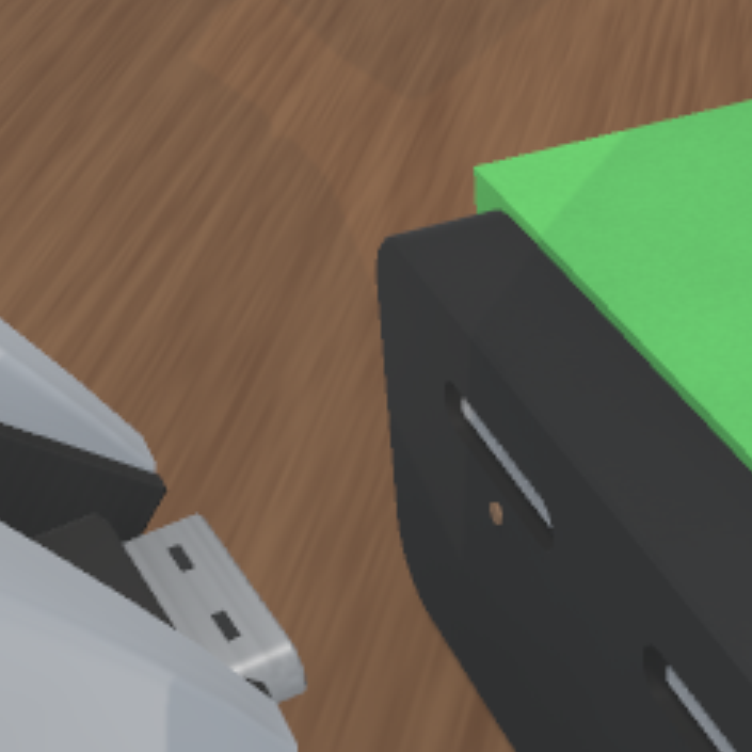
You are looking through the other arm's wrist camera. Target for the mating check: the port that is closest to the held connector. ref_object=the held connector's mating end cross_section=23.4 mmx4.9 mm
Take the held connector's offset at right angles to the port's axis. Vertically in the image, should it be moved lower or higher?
Higher
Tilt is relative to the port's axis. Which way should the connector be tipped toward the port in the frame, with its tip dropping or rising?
dropping
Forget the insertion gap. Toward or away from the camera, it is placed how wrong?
Too much toward the camera
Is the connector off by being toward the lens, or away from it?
Toward the lens, 4.5 mm.
